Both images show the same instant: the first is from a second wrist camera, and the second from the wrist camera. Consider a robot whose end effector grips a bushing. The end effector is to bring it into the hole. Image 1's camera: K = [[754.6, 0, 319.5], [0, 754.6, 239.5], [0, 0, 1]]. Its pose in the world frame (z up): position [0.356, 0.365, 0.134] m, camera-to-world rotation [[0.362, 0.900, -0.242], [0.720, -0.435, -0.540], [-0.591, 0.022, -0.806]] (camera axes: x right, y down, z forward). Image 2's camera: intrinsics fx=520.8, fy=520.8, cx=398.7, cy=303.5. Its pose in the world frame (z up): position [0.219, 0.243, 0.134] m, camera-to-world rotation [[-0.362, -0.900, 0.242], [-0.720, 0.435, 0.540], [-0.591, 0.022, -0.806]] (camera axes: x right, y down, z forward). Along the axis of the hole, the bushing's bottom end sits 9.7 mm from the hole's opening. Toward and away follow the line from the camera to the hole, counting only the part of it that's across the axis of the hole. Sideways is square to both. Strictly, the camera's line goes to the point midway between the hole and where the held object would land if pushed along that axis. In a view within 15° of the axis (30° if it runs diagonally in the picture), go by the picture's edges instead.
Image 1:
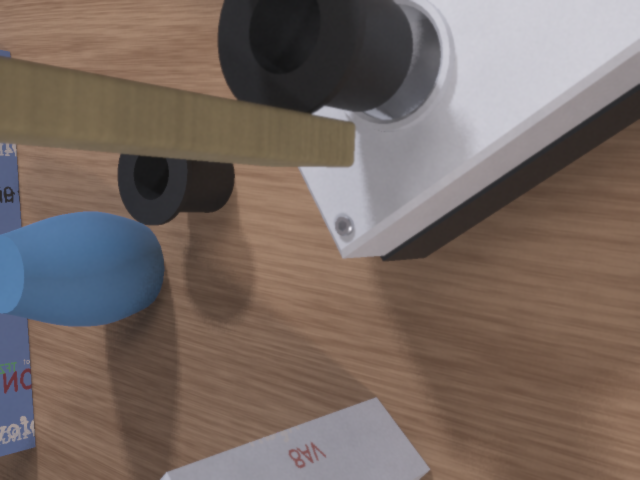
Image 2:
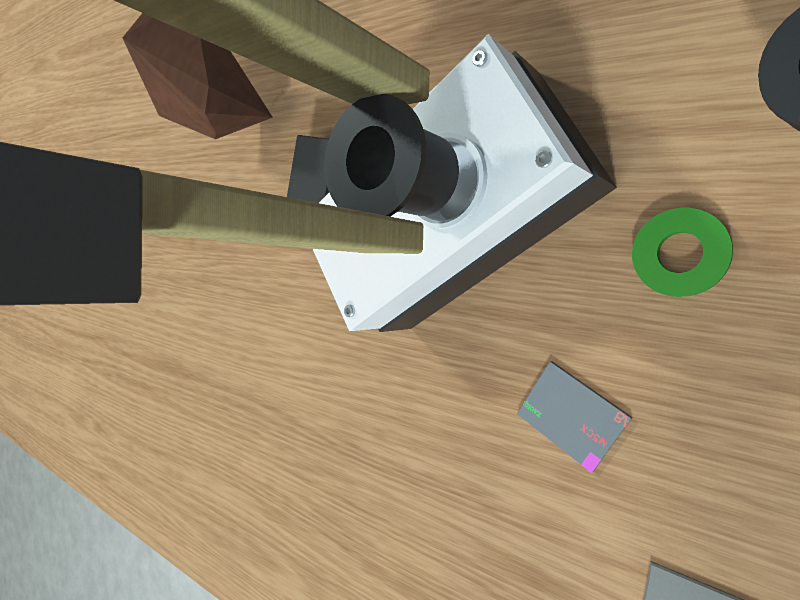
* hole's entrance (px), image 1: (387, 61)
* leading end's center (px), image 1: (361, 53)
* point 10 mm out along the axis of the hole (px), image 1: (361, 53)
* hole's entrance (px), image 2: (440, 180)
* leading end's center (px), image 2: (423, 175)
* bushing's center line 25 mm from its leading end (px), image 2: (370, 158)
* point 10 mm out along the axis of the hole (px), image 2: (423, 175)
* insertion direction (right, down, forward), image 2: [0.59, -0.02, 0.81]
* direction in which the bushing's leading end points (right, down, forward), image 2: [0.59, -0.02, 0.81]
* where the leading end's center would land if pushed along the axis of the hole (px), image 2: (441, 181)
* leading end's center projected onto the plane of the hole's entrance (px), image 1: (386, 61)
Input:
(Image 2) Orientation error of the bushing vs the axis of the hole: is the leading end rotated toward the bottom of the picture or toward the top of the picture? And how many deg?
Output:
0 degrees
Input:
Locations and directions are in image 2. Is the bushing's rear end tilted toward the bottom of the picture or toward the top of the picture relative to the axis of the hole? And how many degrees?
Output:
0 degrees
